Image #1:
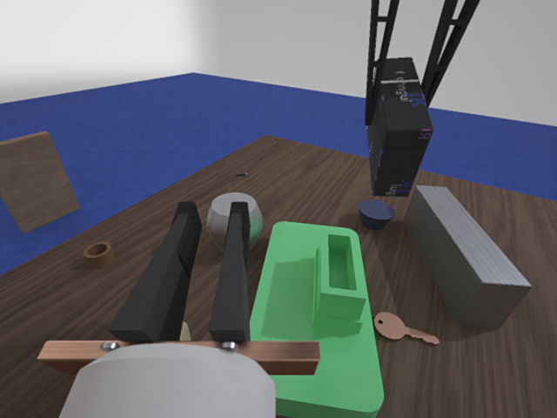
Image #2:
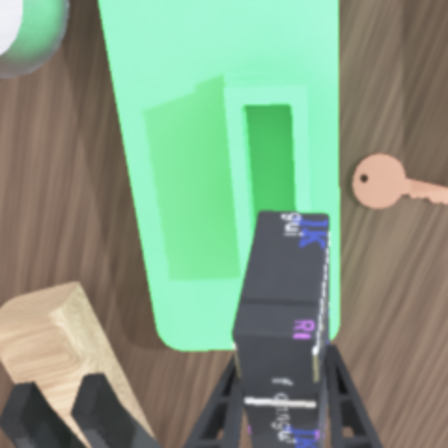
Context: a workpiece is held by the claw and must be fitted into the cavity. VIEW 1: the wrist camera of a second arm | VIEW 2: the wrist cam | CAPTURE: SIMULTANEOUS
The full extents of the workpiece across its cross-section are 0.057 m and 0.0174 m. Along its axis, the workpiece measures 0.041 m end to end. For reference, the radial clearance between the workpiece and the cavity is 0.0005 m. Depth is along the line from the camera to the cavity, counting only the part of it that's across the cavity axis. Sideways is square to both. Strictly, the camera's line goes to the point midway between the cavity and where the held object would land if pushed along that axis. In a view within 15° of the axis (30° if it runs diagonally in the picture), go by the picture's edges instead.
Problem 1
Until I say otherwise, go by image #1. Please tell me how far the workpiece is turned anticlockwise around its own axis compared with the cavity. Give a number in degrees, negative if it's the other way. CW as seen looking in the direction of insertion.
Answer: -1
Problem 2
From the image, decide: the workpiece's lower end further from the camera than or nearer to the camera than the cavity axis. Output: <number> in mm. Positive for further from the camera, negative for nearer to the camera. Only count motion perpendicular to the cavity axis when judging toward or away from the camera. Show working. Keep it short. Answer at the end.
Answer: Image #1: leading end at (385, 157), cavity at (340, 259)
Image #2: leading end at (299, 298), cavity at (271, 188)
Let g be the gap along the axis, d the offset away from image #1's camera, and s the offset to the right in image #1
s ≈ 11.9 mm
In image #1 it looks 60.1 mm out along the axis: 0.75 g + 0.67 d - 0.02 s = 60.1
In image #2 it looks 26.7 mm out along the axis: 0.23 g - 0.97 d + 0.01 s = 26.7
Solving: g = 86.6 mm, d = -6.9 mm
=> -6.9
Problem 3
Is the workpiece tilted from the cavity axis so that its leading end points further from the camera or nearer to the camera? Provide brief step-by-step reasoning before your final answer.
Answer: If it were straight, the workpiece would be seen about 69° from end-on
It's seen about 48° from end-on
Its tail end leans 69 - 48 = 21° nearer to the camera, so its leading end points further from the camera
=> Further
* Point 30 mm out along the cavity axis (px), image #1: (347, 227)
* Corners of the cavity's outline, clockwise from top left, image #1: (328, 233), (350, 236), (356, 290), (329, 287)
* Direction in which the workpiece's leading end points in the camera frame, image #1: [0.12, 0.60, 0.79]
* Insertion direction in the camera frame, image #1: [-0.04, 0.83, 0.55]
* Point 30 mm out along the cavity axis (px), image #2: (268, 209)
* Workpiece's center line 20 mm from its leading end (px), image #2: (291, 353)
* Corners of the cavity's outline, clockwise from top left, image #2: (240, 104), (292, 103), (298, 261), (253, 262)
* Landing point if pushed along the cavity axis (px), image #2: (298, 211)
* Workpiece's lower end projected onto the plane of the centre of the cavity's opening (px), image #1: (355, 269)
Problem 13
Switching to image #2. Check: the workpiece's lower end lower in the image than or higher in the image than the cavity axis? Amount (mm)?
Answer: 8.8 mm lower
